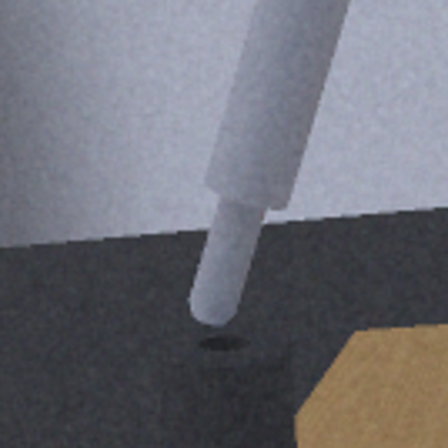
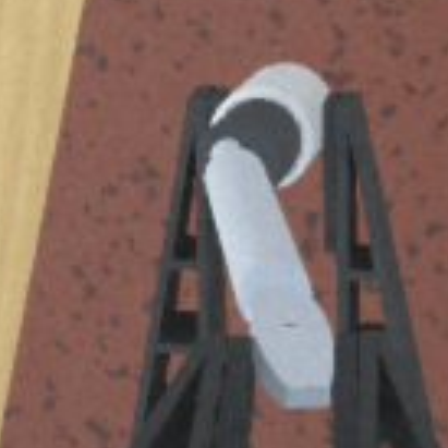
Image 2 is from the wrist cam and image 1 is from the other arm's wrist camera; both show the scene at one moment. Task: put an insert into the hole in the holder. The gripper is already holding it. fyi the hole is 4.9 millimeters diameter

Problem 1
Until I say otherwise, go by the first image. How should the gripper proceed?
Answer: Tilt the insert's back end 18 degrees left and 4 degrees away from the camera, pivoting on its tip. Move the insert 1.3 mm right and 1.8 mm toward the camera. Then slide it straight in.
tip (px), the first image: (208, 318)
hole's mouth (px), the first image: (224, 343)
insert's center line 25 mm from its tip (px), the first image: (284, 63)
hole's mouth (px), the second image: (239, 161)
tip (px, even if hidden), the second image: (226, 151)
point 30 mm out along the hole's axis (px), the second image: (186, 217)
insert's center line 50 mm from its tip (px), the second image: (266, 271)
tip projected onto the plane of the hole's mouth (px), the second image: (229, 148)
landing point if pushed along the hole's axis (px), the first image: (209, 338)
